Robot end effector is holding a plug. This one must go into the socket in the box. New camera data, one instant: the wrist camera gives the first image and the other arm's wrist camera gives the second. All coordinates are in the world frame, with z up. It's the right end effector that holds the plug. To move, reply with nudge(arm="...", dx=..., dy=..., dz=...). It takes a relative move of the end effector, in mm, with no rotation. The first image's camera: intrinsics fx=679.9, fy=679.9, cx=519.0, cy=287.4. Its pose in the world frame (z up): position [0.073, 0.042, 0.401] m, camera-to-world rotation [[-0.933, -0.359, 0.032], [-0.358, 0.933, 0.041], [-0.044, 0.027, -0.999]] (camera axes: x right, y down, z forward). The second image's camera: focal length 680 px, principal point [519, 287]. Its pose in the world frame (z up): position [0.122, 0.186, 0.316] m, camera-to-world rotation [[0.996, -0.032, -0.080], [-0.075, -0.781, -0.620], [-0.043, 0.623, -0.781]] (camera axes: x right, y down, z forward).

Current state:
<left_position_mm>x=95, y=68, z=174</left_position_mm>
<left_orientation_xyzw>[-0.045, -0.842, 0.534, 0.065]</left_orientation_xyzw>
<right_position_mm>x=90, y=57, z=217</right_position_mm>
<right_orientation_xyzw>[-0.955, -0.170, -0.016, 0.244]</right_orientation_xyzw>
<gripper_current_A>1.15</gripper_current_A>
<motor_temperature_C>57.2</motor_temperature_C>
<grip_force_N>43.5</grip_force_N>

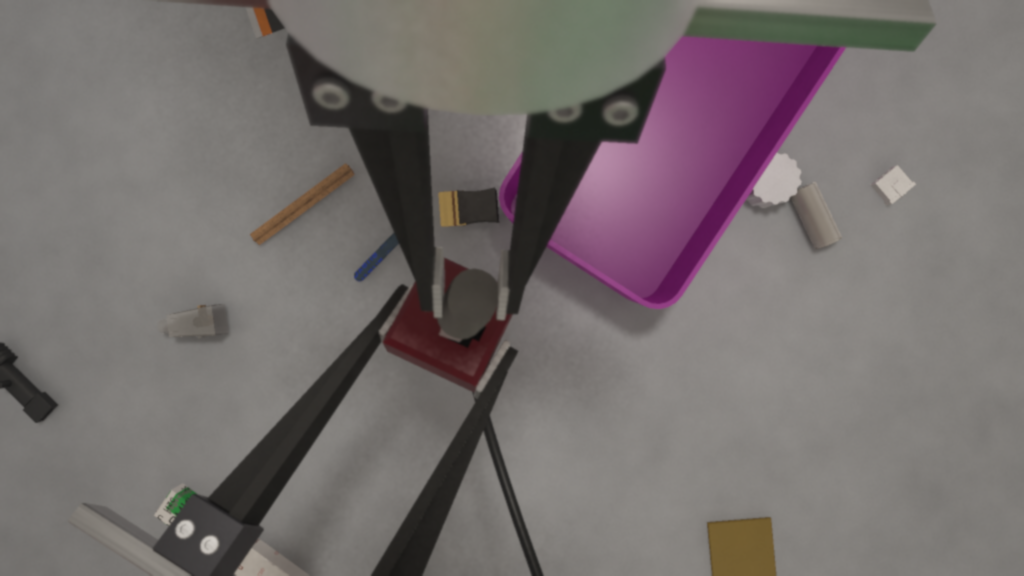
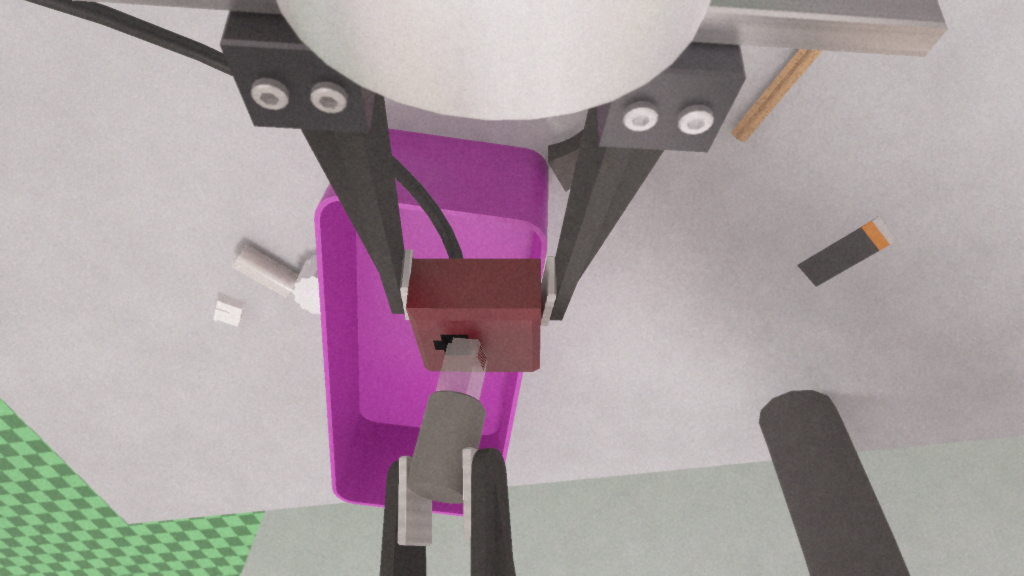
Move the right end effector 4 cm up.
nudge(arm="right", dx=0, dy=0, dz=40)
